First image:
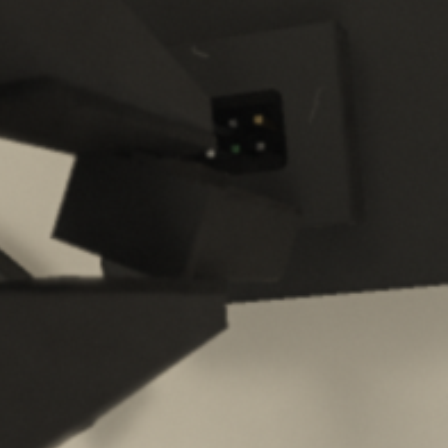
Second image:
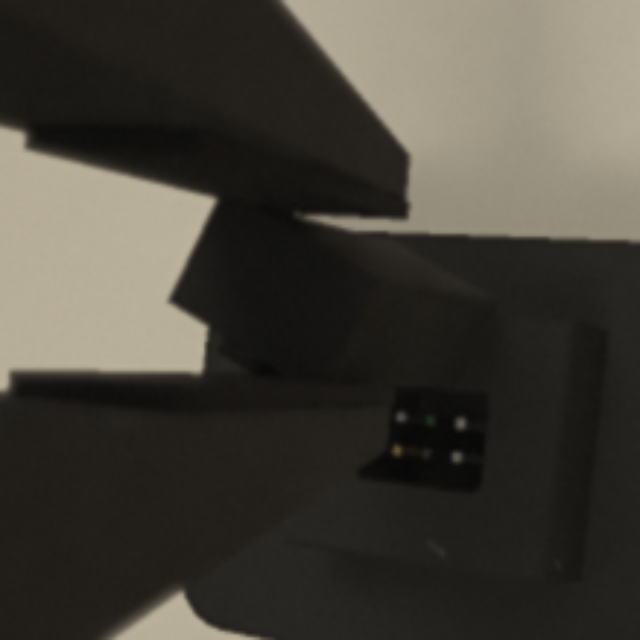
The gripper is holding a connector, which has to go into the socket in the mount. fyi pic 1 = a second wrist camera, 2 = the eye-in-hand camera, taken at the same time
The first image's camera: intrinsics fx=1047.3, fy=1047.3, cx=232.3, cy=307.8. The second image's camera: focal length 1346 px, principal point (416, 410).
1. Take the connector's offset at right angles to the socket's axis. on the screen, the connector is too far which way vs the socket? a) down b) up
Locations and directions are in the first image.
a
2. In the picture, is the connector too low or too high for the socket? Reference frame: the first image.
It's too low in the picture.
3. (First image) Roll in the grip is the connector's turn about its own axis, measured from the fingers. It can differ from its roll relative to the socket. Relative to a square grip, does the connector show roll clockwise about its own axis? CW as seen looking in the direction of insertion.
yes
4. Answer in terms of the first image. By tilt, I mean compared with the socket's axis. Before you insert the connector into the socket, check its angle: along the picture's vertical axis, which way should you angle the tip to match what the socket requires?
Up
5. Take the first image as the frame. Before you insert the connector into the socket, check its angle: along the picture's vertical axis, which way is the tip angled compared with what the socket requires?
Down
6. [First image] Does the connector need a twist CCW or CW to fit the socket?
It needs a 24° twist CCW.
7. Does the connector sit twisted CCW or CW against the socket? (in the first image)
It sits twisted 24° CW.
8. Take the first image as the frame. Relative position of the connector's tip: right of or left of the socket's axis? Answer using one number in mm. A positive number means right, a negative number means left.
2
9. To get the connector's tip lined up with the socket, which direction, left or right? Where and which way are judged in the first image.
left
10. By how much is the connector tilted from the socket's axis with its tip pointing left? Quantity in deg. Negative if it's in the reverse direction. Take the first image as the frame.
-7
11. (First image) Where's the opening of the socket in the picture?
(231, 135)
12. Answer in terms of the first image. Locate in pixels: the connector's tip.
(245, 230)
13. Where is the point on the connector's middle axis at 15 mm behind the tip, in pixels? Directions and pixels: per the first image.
(193, 223)
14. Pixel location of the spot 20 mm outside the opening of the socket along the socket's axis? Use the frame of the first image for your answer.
(178, 119)
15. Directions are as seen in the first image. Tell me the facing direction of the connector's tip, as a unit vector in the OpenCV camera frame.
[0.36, -0.02, 0.93]
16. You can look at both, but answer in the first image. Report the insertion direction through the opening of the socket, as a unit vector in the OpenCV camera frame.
[0.25, -0.08, 0.96]
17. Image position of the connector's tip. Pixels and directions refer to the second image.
(422, 311)
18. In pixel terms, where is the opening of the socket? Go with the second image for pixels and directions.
(421, 436)
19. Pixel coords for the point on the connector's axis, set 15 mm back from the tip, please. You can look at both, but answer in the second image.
(354, 302)
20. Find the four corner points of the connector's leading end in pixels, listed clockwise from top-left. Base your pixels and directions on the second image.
(389, 237), (501, 301), (455, 387), (346, 321)
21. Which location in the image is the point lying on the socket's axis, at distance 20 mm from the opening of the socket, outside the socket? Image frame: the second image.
(302, 423)
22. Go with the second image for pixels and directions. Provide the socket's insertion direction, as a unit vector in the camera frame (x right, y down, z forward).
[0.45, 0.07, 0.89]
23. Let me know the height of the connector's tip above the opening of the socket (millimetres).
1 mm
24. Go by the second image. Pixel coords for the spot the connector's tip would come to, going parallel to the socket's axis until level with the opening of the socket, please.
(427, 313)
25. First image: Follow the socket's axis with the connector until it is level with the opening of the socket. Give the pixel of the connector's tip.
(247, 230)
